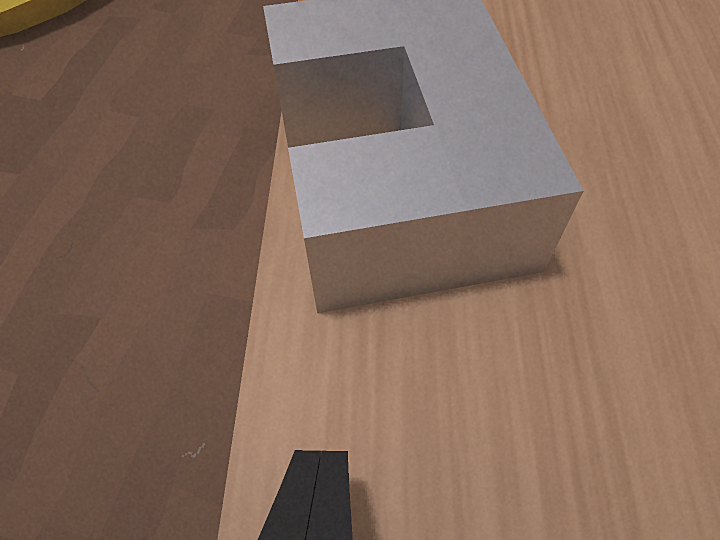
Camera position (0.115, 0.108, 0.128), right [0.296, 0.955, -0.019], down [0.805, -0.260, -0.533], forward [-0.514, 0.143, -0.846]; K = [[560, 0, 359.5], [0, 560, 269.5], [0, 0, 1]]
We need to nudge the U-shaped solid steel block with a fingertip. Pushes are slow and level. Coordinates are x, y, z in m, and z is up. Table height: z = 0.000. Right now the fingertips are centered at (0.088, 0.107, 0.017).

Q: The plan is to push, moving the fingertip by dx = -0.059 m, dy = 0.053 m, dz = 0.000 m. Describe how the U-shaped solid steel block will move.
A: It slides, and turns counterclockwise by about 10° (seen from above).

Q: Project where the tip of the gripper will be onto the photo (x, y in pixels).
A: (460, 181)

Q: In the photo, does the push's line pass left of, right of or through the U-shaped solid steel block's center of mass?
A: Right of it
